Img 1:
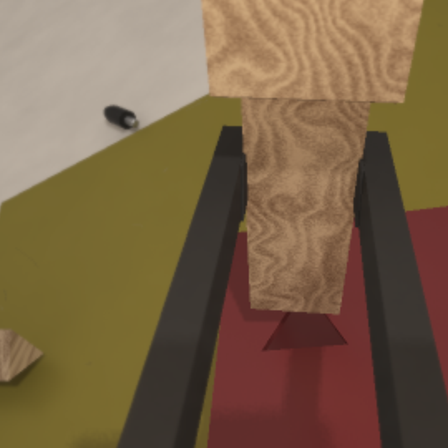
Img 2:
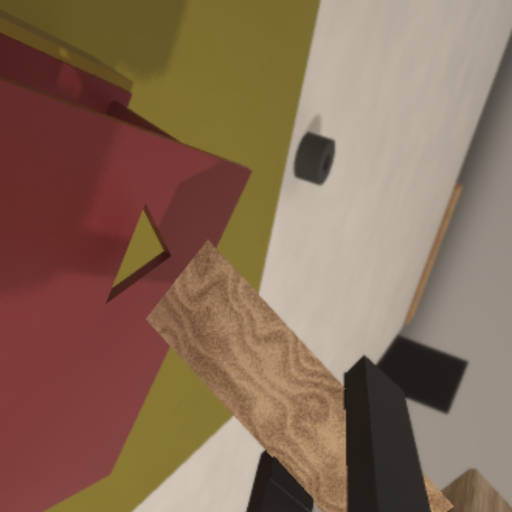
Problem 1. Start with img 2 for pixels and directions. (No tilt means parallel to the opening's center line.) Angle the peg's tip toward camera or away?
away
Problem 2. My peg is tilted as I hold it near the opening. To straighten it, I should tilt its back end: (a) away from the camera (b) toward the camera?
b
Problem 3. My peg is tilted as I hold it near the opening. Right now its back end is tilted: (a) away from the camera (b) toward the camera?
a
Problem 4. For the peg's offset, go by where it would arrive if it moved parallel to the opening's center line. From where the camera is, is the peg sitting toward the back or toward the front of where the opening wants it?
back
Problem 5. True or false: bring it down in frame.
True
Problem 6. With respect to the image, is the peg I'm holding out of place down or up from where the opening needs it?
up
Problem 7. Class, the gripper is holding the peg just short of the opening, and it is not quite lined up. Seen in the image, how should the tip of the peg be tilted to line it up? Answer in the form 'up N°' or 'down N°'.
down 13°
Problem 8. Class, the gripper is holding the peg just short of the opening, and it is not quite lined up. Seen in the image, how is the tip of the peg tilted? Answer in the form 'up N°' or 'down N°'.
up 13°
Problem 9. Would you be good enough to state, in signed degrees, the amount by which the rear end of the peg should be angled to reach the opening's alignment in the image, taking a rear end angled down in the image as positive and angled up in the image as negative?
-13°
